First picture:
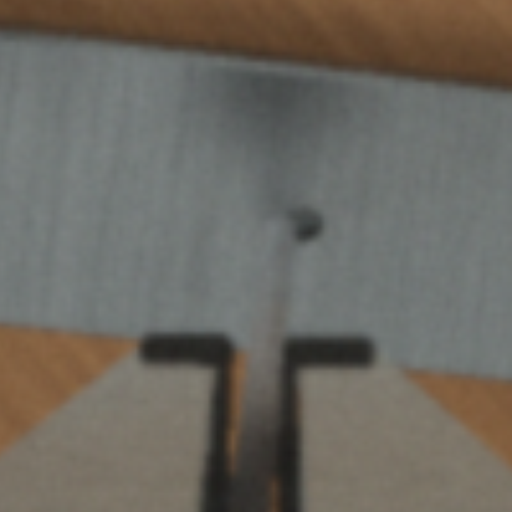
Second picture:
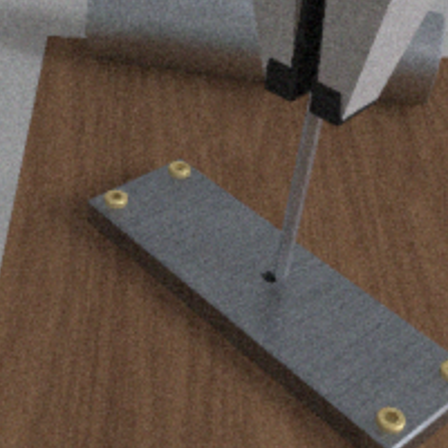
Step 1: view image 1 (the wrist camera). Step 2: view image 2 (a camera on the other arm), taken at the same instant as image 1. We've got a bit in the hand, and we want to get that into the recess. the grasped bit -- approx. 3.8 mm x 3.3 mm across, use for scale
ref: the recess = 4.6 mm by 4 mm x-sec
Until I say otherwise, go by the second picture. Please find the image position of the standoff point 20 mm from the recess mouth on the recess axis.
[281, 214]

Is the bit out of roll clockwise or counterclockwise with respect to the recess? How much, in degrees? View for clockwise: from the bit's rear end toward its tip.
Unclear from this view: somewhere between 4.0 deg clockwise and 33.0 deg counterclockwise. I'd look again from closer, or from another side.

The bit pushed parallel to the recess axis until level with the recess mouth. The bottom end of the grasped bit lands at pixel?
[278, 282]

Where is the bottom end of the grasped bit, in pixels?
[280, 275]

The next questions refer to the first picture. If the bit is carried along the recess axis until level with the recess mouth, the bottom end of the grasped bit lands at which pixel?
[279, 223]

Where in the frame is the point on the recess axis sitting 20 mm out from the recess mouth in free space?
[306, 285]

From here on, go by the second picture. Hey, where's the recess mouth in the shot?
[270, 277]

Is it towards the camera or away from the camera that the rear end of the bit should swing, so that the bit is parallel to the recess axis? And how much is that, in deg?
1.4 deg away

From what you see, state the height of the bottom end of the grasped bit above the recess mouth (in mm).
3

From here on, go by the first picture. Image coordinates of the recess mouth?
[304, 224]

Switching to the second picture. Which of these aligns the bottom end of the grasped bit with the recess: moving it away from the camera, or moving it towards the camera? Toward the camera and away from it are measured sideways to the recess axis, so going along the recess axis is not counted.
Away

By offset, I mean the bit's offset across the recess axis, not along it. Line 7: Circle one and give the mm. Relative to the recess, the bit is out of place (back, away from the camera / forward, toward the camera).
Forward, toward the camera, 2 mm

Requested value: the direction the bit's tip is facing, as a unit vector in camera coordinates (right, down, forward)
[-0.08, 0.70, 0.71]

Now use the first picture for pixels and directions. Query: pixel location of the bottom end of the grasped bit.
[279, 230]

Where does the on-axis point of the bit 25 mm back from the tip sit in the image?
[271, 307]

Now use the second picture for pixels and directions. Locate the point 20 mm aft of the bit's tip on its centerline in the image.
[293, 213]

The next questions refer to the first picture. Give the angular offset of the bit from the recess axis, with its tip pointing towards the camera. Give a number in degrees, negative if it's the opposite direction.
-0.7
